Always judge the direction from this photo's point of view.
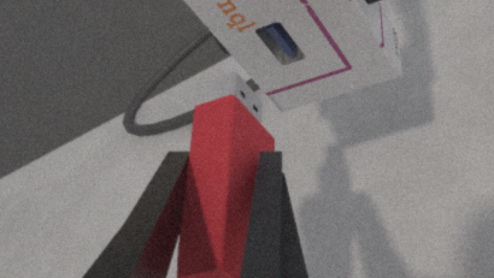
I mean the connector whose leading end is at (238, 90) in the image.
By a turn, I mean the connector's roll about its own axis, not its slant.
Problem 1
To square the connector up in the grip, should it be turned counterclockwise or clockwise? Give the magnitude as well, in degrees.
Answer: Clockwise, 26°
